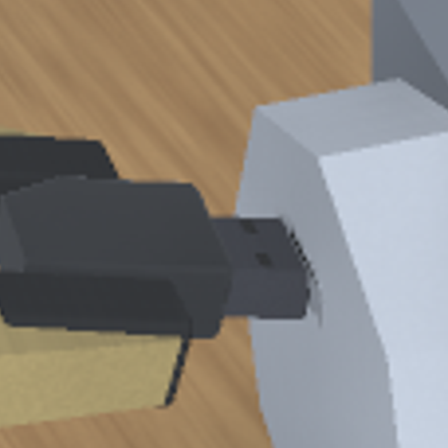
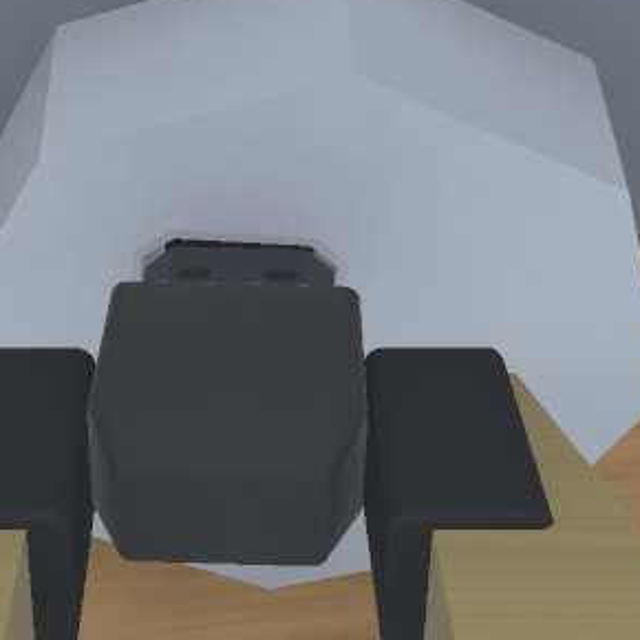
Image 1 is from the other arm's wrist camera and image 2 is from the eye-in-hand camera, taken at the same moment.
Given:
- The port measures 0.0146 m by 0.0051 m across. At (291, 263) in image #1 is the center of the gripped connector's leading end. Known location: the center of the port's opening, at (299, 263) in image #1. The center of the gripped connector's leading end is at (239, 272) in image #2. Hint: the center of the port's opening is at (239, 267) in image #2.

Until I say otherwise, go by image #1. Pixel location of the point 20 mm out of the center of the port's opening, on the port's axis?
(109, 302)

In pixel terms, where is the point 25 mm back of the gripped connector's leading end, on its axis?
(53, 255)

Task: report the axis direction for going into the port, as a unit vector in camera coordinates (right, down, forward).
[0.96, -0.20, 0.20]

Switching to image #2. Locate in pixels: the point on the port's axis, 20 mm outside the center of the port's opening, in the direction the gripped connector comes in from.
(241, 475)

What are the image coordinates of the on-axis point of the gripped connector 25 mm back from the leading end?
(225, 472)

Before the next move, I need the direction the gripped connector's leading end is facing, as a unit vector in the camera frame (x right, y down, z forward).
[0.04, -0.53, 0.85]

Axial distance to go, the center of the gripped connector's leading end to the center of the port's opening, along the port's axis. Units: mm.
0.8 mm

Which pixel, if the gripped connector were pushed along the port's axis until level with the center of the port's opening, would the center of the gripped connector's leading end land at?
(239, 265)

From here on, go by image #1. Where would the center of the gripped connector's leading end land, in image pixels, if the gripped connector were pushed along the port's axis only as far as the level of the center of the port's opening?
(299, 261)

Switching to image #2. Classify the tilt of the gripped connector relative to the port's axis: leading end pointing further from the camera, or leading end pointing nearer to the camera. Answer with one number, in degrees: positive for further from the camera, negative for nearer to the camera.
14.4

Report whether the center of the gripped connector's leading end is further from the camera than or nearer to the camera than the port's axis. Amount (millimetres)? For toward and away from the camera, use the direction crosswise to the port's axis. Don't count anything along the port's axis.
nearer, 0.2 mm

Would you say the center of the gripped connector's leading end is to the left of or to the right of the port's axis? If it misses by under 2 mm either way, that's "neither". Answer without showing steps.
neither

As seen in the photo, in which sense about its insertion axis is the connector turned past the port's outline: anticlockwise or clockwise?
anticlockwise

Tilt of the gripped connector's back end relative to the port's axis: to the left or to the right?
left

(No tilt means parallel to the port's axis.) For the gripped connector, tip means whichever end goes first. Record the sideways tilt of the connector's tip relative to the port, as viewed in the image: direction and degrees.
Right, 2.1°
